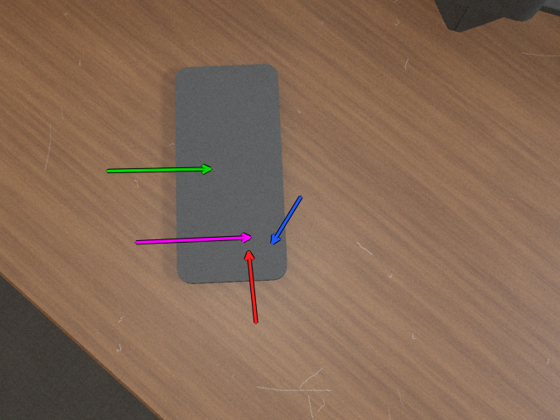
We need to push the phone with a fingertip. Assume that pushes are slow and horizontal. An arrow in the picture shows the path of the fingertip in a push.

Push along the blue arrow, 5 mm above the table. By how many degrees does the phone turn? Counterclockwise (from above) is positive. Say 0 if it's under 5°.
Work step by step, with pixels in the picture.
The push goes from (300, 197) to (272, 242).
In the picture, it goes mostly down.
The center of mass is at (229, 170).
The push's line passes right of the center of mass.
Pushing down, right of the center of mass, turns it clockwise.
Answer: -10
